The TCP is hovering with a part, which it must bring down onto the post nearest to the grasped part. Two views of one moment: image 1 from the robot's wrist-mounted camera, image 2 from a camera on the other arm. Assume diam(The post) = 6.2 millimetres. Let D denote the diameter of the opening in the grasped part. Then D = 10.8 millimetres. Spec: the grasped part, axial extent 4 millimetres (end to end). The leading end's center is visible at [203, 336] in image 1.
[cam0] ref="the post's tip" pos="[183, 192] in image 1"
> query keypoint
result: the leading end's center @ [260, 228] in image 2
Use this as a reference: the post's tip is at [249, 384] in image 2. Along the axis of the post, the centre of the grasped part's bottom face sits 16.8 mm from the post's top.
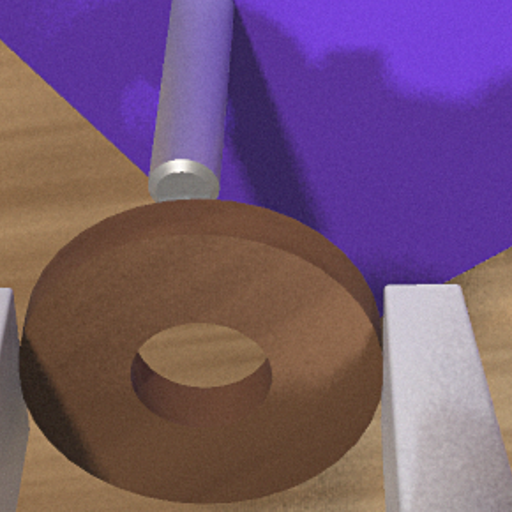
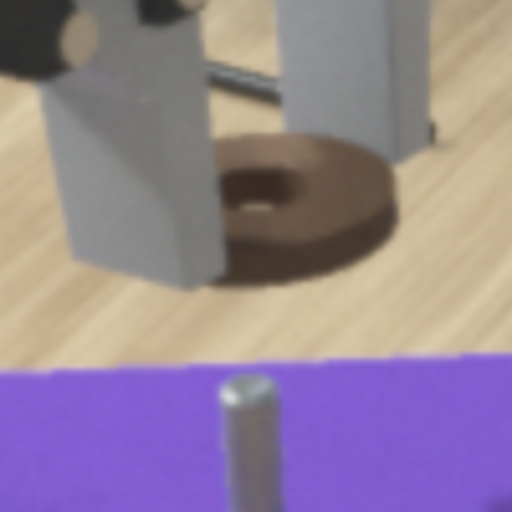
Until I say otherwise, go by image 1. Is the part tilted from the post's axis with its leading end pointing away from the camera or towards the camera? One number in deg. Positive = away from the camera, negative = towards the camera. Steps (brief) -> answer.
Leading end at [203, 336]
10 mm back along its center line: [198, 429]
If it were straight, that would be at [195, 434]
The difference has a component of 5.0 px towards the camera
At about 9.25 px/mm, that's 5.0 / 9.25 = 0.5 mm
Its rear end leans asin(0.5 / 10) = 3° that way, so its leading end points away from the camera
Answer: 3
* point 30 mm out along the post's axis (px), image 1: [154, 466]
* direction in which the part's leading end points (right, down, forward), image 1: [0.00, -0.54, 0.84]
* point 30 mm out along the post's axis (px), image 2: [233, 116]
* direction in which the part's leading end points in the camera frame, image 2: [0.06, 0.83, 0.55]
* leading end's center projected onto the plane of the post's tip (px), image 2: [268, 374]
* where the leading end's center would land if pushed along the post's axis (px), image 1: [215, 195]

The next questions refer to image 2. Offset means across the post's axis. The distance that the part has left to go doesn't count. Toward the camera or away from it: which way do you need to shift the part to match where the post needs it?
Toward
